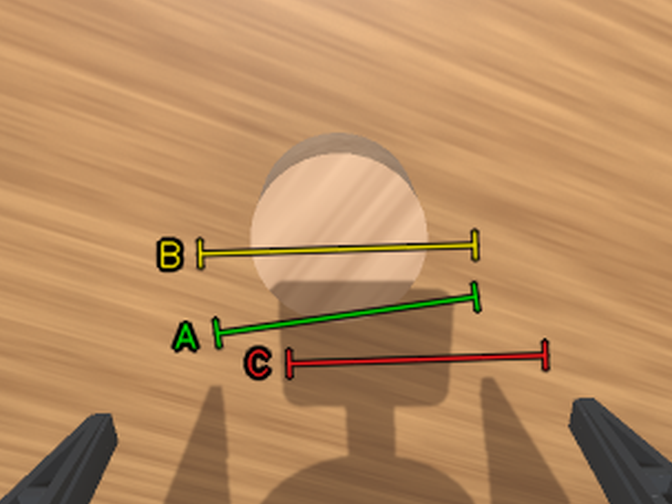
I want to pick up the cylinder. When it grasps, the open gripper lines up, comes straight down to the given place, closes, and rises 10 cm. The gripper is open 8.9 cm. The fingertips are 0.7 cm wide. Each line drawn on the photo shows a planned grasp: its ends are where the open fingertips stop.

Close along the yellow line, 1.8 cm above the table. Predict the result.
It's held firmly, and lifts cleanly.
